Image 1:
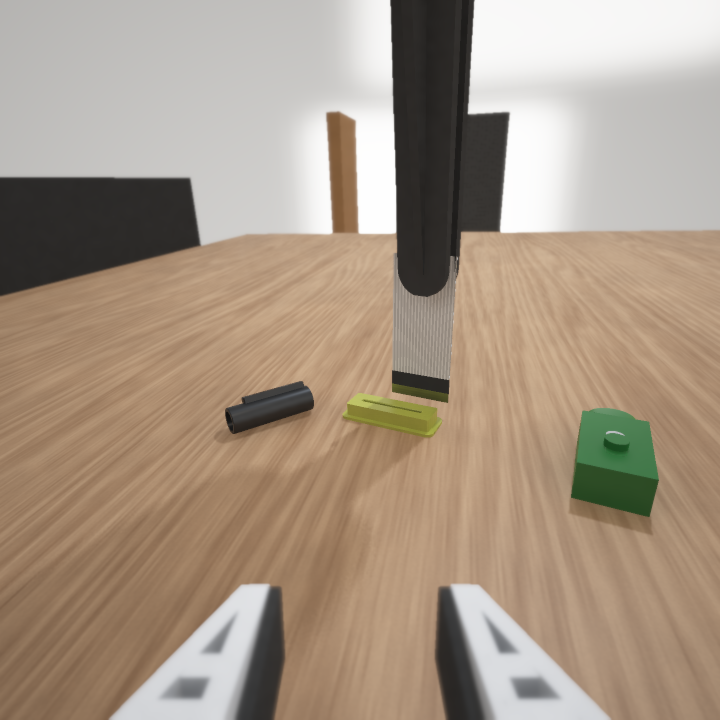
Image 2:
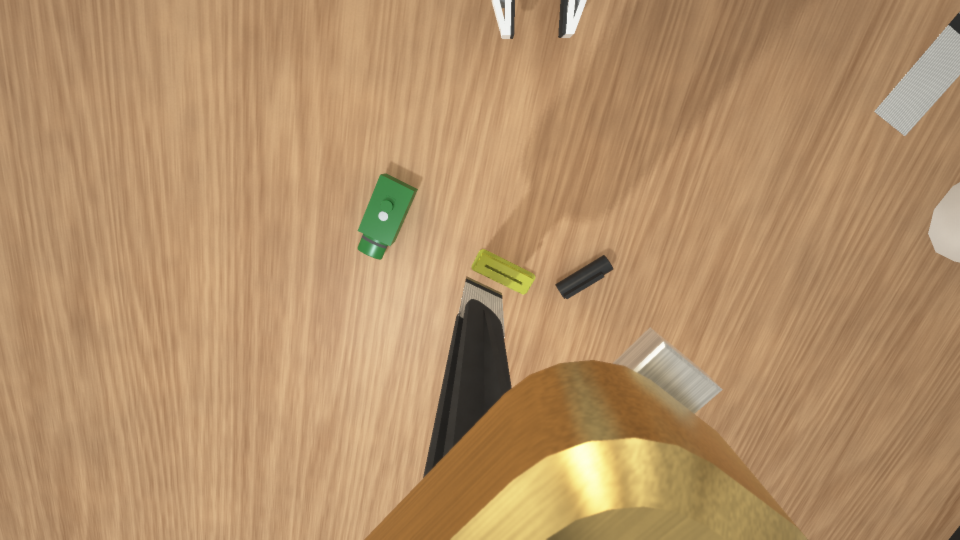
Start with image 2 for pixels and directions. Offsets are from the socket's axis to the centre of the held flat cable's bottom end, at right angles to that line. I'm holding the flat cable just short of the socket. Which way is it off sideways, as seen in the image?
Left.
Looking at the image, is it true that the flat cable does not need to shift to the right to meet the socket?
No
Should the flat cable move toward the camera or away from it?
toward
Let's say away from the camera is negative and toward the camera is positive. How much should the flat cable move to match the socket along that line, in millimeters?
+5.7 mm
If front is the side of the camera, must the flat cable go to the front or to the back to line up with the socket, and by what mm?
To the front, 5.7 mm.
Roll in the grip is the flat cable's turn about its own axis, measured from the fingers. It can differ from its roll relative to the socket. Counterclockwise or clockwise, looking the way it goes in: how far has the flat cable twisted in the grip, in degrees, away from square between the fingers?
counterclockwise, 13 degrees
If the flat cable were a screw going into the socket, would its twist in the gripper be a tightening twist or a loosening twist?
It would be a loosening twist of 13 degrees.
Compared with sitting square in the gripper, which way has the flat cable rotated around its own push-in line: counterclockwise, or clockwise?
It has rotated counterclockwise, by 13 degrees.
